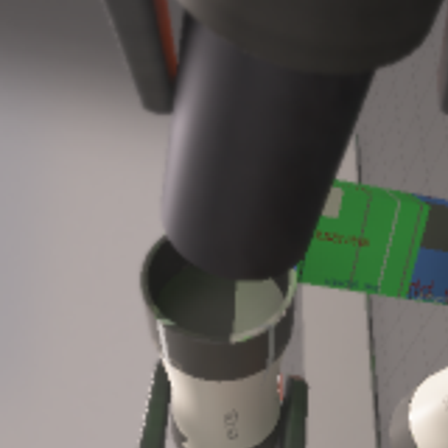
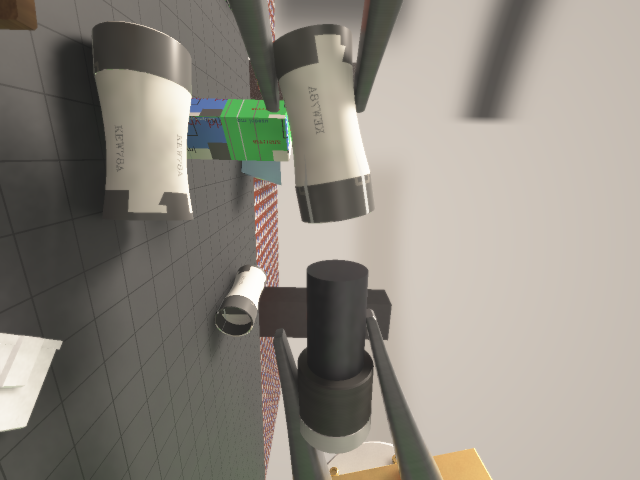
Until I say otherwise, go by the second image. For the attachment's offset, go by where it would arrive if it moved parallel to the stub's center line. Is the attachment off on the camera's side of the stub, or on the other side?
the other side
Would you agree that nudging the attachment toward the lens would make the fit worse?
No
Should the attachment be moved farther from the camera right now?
No
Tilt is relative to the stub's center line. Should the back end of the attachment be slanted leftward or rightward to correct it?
It should be slanted rightward.
